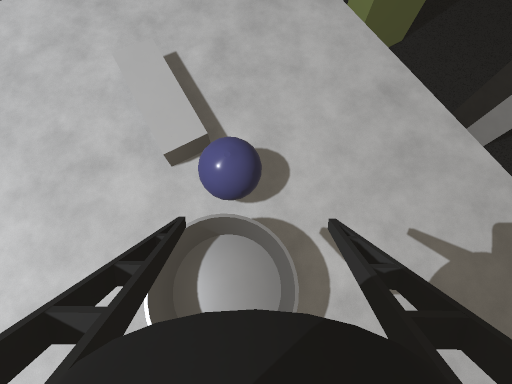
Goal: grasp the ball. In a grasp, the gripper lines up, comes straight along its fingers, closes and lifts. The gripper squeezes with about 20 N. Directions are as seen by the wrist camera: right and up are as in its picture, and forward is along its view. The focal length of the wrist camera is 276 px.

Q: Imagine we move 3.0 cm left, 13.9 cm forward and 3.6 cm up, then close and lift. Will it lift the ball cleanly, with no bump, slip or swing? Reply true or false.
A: true

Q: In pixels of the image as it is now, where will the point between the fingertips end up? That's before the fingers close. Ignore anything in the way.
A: (229, 177)

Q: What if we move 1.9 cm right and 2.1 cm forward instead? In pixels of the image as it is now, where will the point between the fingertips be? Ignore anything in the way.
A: (283, 219)

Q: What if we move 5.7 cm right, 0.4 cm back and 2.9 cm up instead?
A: (349, 176)

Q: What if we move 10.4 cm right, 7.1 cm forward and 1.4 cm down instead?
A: (374, 229)

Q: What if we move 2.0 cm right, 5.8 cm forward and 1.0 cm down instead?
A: (280, 226)
